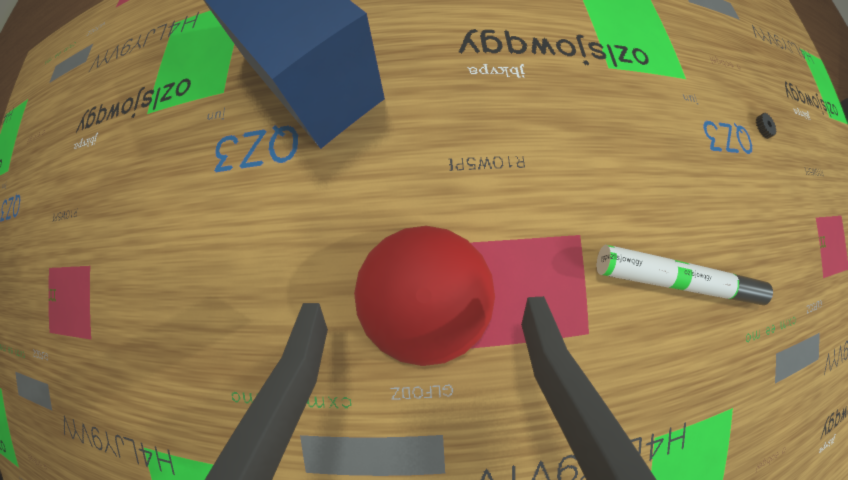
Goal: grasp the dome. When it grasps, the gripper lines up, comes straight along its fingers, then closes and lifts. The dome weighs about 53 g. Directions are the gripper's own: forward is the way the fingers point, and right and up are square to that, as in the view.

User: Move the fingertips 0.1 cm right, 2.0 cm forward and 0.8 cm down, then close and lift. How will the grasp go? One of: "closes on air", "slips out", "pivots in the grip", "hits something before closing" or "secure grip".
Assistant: secure grip

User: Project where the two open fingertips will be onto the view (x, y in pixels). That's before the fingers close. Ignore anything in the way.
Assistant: (336, 296) and (513, 291)

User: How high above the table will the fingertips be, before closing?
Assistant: 1.4 cm

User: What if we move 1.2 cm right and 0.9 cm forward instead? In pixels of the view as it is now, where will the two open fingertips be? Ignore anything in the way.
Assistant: (354, 301) and (545, 294)

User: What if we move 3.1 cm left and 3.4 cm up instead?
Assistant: (230, 254) and (450, 248)

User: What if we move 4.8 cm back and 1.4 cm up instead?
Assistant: (287, 400) and (562, 393)

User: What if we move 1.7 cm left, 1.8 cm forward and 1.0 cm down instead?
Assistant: (301, 303) and (477, 300)

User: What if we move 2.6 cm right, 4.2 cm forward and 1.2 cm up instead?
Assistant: (389, 233) and (559, 228)
